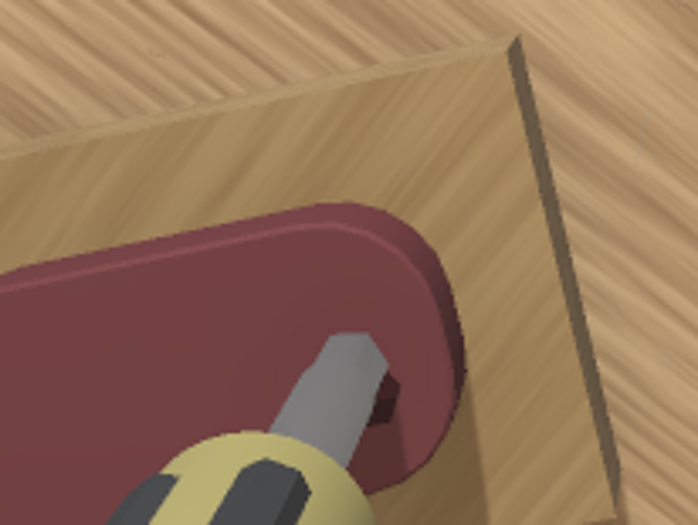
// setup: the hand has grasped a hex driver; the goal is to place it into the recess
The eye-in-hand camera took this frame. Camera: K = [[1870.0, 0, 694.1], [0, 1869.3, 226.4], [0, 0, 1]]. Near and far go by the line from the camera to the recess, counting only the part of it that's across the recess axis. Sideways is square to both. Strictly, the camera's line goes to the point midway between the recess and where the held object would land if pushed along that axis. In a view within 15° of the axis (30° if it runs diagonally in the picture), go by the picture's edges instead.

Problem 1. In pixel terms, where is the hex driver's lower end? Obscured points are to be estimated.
[351, 363]
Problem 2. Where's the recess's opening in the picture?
[362, 393]
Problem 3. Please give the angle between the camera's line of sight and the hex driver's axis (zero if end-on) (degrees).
19.9 degrees
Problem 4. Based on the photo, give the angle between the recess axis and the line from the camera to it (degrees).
19.9 degrees
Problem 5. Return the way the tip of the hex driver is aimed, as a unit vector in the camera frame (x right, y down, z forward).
[-0.02, -0.23, 0.97]
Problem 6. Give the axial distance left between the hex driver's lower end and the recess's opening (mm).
1.2 mm
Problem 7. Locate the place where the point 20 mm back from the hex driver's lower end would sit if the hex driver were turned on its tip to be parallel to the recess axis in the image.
[310, 431]
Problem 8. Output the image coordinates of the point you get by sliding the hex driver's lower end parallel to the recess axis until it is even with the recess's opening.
[354, 360]
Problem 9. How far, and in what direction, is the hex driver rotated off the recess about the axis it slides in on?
11.7 degrees clockwise
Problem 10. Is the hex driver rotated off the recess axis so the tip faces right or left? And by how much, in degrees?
left, 1.3 degrees
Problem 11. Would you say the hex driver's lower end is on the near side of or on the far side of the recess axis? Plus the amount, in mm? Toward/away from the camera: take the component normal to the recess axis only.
near side, 2.5 mm
